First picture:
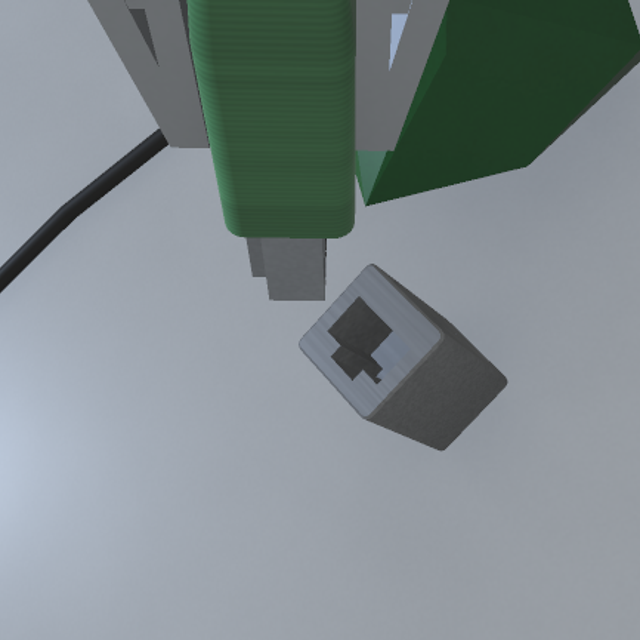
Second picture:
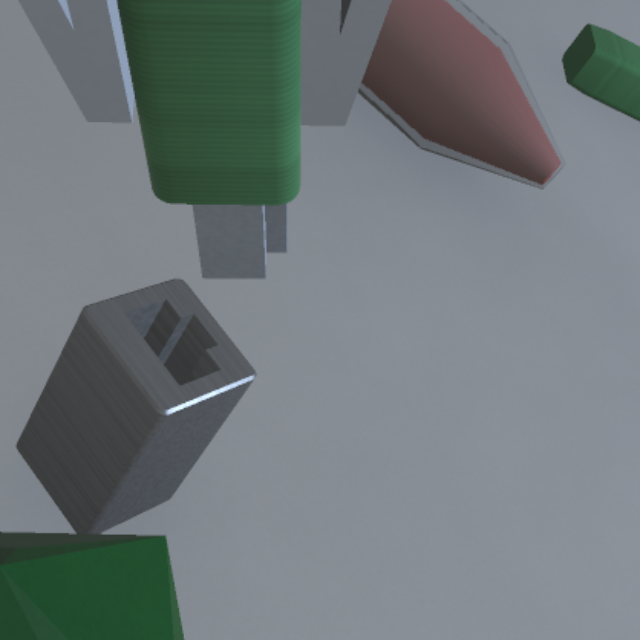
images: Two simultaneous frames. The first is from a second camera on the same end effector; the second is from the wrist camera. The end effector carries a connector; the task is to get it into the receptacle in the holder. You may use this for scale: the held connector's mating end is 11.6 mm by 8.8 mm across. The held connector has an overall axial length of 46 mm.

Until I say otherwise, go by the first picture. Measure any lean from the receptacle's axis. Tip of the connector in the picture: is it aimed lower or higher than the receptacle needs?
lower

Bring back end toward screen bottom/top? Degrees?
Toward screen bottom, 14°

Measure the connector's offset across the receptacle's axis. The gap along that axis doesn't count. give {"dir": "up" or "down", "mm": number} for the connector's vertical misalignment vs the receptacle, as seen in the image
{"dir": "up", "mm": 3.9}

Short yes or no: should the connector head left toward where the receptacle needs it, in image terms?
Yes

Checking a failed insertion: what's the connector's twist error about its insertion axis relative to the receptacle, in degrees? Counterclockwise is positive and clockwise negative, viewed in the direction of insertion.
-39°

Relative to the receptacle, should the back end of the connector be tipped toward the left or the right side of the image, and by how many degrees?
Toward the left side, 25 degrees
